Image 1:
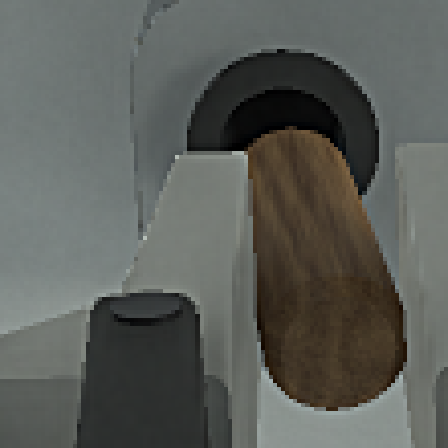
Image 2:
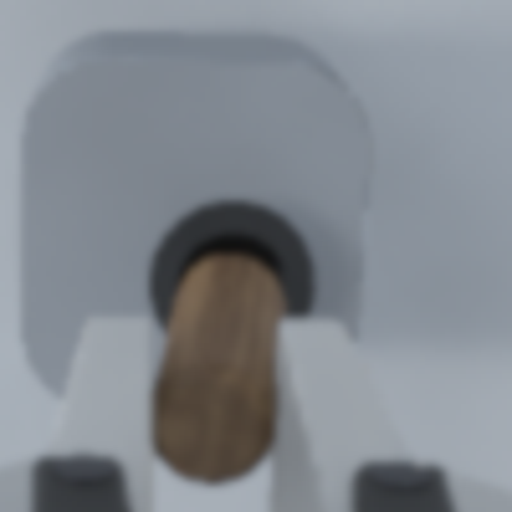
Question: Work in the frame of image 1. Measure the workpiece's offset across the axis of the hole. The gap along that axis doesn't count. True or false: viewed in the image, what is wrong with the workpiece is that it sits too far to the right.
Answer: True
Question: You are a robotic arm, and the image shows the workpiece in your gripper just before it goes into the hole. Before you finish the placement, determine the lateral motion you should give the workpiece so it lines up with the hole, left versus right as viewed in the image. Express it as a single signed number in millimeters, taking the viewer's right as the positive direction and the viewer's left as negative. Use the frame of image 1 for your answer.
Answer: -1 mm
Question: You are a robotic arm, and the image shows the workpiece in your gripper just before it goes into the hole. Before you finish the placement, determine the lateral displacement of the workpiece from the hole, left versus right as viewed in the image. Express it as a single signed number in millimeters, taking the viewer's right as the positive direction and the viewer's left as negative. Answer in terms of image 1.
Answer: +1 mm
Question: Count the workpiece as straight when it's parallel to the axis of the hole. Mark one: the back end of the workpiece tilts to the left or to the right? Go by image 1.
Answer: right
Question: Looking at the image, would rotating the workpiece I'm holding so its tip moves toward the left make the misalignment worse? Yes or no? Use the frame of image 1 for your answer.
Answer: Yes
